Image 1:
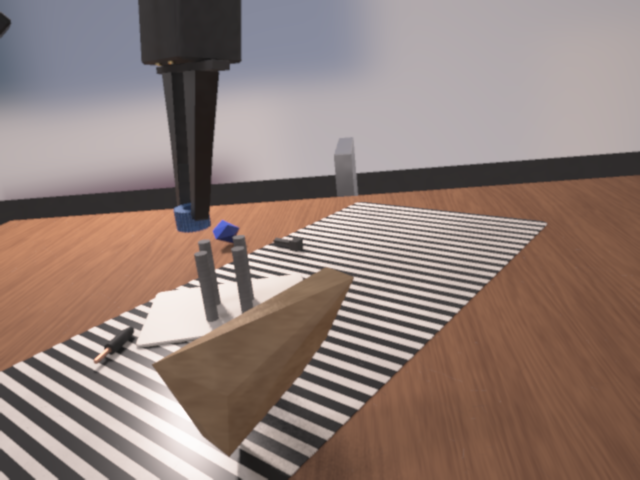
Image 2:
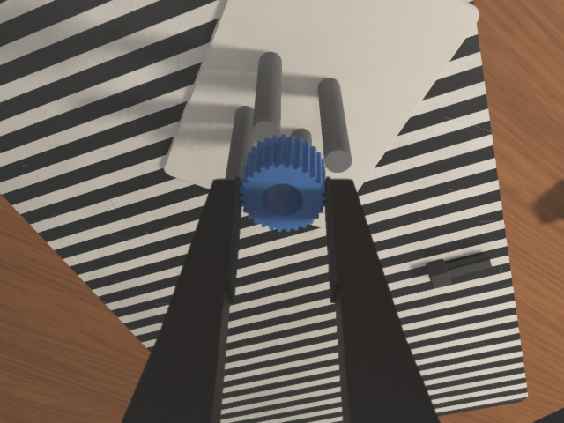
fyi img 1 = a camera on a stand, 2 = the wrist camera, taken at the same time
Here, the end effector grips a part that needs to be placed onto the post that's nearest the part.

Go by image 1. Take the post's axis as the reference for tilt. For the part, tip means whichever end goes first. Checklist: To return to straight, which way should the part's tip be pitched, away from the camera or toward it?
The tip should be pitched 2.0° toward the camera.
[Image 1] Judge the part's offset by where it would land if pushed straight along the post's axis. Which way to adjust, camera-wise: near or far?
Near.
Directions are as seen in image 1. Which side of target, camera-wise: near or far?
Far.
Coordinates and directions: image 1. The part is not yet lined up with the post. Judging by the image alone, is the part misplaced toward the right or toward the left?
Toward the left
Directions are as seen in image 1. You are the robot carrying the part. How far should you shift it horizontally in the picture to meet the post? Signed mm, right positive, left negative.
+1.1 mm
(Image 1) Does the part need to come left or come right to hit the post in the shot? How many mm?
Right, 1.1 mm
